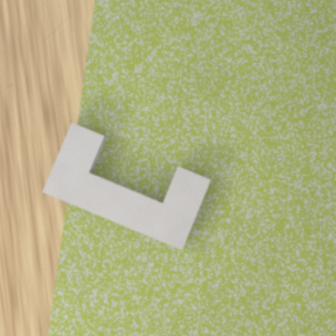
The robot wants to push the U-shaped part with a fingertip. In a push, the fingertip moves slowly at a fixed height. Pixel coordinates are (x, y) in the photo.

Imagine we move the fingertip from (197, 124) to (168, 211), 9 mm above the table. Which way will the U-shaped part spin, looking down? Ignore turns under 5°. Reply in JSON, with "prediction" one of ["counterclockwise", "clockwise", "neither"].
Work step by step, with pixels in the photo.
In the photo, it goes mostly down.
The center of mass is at (124, 192).
The push's line passes right of the center of mass.
Pushing down, right of the center of mass, turns it clockwise.
Answer: {"prediction": "clockwise"}
